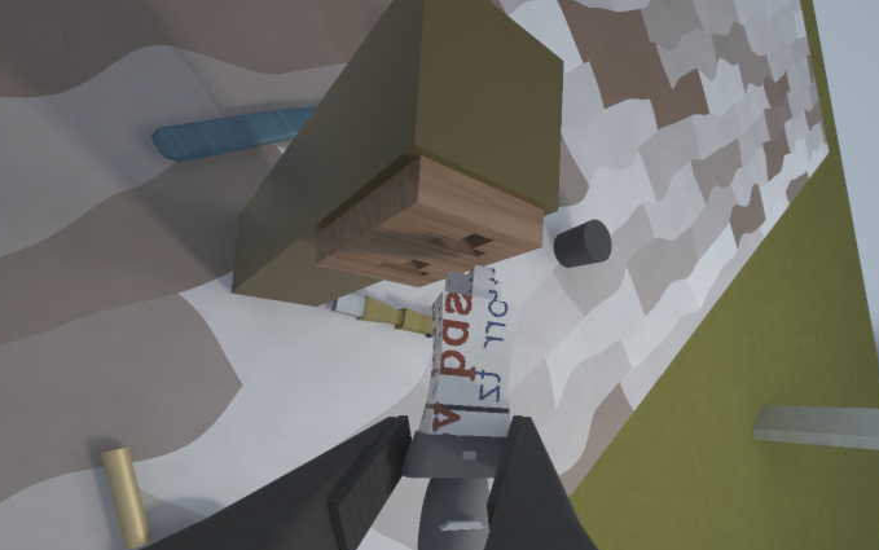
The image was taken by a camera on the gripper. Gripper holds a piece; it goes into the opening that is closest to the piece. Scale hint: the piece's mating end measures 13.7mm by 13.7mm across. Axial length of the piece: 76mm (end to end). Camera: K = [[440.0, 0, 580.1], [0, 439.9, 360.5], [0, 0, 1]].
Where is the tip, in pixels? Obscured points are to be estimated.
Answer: [478, 273]

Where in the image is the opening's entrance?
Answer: [467, 243]

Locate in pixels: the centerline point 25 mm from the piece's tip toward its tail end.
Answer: [469, 371]

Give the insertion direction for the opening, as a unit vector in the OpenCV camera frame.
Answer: [0.03, -1.00, 0.09]

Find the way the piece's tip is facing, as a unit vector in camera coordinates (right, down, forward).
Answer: [0.06, -0.99, 0.12]

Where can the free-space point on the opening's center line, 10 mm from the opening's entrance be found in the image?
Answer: [465, 282]

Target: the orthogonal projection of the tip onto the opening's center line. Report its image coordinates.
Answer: [466, 271]

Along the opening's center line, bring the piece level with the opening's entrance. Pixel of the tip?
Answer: [480, 246]

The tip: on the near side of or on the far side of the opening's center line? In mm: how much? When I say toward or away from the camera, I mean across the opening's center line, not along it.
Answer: 1.3 mm to the far side

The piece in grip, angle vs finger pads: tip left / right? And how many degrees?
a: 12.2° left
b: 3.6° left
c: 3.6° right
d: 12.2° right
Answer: c

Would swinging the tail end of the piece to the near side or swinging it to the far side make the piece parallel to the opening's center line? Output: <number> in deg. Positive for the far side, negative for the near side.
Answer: 1.4

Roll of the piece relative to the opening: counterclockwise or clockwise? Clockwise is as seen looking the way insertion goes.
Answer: Counterclockwise

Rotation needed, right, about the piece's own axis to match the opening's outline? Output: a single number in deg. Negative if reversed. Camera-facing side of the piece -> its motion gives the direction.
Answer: 20.1

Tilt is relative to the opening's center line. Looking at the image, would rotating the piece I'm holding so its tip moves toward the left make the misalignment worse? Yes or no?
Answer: No

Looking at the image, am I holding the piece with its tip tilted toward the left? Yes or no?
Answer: No

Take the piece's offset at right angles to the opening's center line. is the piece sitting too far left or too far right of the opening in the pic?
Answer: too far right

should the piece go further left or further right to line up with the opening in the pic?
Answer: further left
